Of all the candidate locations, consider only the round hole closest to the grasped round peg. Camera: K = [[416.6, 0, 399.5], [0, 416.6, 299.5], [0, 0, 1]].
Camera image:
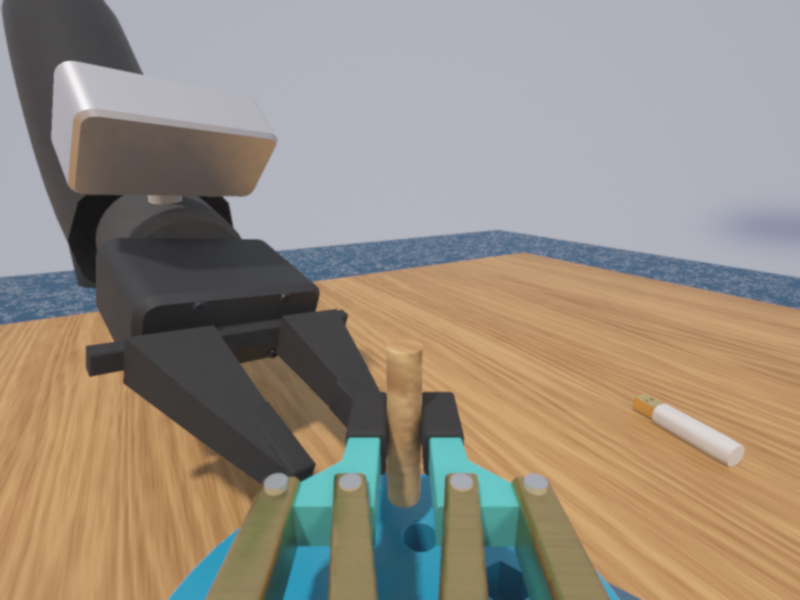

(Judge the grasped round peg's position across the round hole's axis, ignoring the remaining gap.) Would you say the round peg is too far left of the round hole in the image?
Yes

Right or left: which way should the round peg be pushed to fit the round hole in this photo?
It should be pushed to the right.

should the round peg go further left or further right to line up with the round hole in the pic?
further right

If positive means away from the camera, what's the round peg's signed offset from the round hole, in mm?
+5.9 mm

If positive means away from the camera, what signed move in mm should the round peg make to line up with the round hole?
-5.9 mm

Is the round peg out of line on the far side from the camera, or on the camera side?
On the far side from the camera, 5.9 mm.
